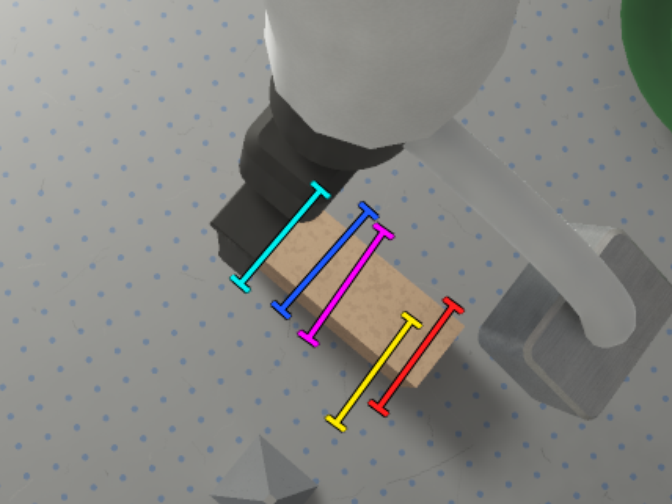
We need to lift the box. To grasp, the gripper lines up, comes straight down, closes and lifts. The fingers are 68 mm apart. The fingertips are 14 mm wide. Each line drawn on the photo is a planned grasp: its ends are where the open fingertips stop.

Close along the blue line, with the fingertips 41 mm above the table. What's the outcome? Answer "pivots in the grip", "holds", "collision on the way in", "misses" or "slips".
misses
